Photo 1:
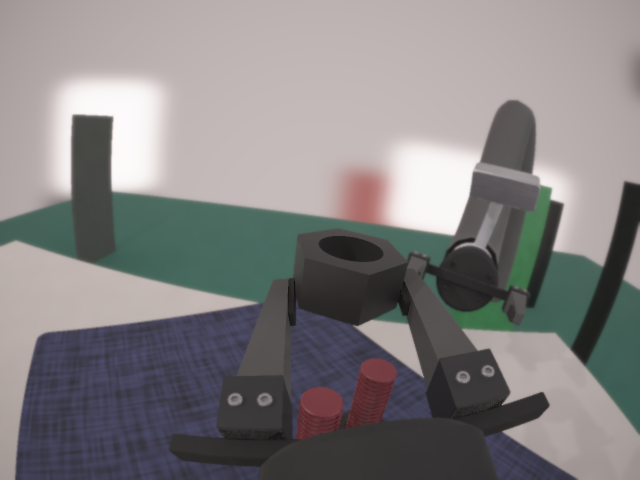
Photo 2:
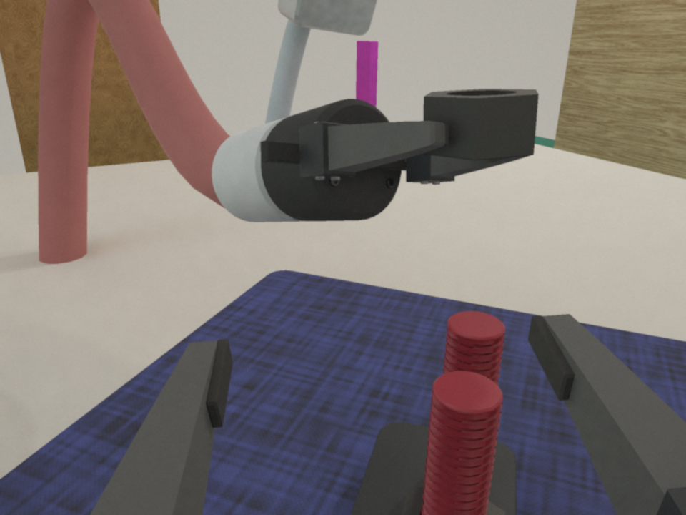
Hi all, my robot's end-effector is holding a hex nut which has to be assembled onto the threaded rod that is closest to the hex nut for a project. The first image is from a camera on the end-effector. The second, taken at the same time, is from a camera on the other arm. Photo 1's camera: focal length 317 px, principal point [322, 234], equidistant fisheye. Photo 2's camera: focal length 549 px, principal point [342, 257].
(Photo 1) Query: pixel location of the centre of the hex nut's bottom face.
[342, 294]
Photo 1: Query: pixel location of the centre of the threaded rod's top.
[322, 400]
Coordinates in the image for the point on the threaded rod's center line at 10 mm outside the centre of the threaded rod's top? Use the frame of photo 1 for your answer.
[324, 387]
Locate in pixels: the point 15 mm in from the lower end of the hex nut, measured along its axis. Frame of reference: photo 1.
[348, 260]
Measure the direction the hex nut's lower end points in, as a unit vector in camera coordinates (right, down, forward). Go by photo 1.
[-0.13, 0.93, 0.33]
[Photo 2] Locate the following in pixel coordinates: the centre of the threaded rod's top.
[476, 323]
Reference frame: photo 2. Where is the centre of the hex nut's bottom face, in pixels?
[478, 149]
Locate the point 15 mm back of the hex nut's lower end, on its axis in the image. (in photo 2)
[480, 108]
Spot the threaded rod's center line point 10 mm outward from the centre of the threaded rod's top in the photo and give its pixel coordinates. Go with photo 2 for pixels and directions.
[478, 301]
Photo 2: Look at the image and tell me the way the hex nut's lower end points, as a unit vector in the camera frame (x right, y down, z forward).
[0.04, 0.94, 0.35]
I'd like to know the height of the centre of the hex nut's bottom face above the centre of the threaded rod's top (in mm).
70.4
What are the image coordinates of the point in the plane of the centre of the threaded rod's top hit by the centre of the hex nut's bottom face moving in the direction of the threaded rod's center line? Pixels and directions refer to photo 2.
[461, 315]
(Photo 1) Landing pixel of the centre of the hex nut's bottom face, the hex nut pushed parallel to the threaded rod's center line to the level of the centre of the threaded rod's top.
[323, 411]
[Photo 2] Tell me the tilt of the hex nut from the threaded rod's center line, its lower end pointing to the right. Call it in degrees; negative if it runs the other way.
3
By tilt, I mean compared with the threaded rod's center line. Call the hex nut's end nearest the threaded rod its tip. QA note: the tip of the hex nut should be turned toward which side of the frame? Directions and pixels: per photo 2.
Left
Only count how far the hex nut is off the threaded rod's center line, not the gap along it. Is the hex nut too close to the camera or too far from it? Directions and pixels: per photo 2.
Too far
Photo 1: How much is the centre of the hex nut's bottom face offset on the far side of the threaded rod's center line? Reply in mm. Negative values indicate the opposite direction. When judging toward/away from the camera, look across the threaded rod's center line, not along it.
-8.2
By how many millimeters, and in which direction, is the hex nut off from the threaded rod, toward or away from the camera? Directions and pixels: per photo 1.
8.2 mm toward the camera
